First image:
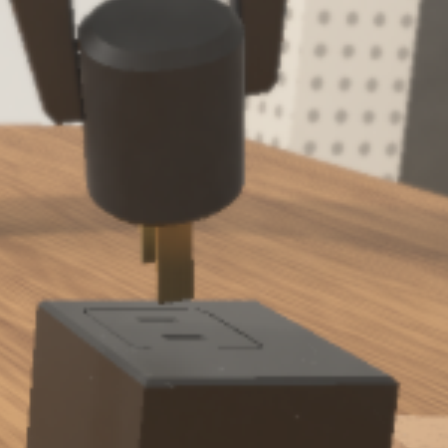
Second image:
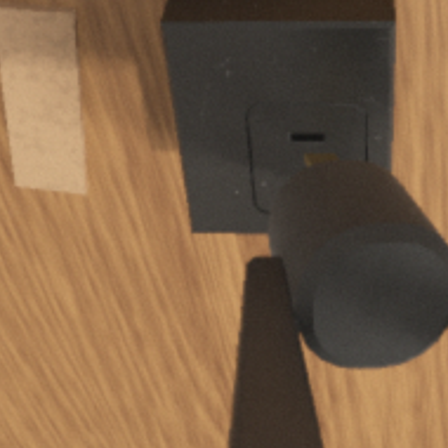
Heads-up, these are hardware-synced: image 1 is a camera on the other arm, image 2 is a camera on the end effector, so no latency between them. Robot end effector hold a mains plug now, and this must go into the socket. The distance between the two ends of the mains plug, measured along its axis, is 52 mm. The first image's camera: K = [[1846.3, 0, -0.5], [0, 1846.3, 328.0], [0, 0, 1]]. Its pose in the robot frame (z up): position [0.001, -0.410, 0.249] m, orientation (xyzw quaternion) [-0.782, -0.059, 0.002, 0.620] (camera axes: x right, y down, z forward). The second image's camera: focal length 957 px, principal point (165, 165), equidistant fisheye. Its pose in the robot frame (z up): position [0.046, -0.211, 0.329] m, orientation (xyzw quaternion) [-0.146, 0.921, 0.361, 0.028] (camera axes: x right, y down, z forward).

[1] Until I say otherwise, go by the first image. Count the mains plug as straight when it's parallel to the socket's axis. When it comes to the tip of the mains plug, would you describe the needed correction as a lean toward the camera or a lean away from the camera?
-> Toward
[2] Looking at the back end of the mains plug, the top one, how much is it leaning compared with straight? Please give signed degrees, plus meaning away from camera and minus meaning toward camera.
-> -24°
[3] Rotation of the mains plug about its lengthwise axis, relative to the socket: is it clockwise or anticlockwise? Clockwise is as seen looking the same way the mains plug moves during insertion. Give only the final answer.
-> Clockwise
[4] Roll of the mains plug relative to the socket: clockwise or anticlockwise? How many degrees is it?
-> Clockwise, 7°
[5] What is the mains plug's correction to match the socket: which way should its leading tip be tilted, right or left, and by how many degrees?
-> Left, 5 degrees
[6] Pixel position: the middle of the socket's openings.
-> (170, 327)
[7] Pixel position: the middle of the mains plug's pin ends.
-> (166, 280)
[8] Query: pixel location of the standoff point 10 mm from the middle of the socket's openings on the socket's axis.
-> (175, 273)
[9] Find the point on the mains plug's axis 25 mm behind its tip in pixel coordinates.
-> (163, 160)
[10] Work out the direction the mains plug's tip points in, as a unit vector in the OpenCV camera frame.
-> [0.08, 0.80, 0.60]
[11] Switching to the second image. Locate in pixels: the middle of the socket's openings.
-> (308, 161)
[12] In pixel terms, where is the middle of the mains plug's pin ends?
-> (316, 185)
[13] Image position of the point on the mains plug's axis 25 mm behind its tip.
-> (344, 235)
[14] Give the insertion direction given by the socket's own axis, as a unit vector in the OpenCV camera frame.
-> [0.16, -0.66, 0.74]
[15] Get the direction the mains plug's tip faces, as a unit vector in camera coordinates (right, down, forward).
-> [-0.06, -0.34, 0.94]
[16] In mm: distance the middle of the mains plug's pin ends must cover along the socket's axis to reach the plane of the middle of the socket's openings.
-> 9 mm
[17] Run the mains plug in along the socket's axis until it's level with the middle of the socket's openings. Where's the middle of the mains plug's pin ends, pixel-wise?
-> (318, 156)
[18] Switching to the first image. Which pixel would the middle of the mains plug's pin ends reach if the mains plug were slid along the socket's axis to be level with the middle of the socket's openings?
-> (162, 330)
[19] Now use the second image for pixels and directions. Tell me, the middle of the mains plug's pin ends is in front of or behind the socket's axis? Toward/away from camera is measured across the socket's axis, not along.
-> In front
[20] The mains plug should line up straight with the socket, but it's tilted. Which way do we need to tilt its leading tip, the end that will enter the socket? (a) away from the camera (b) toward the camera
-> b
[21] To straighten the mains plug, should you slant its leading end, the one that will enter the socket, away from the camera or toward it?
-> toward
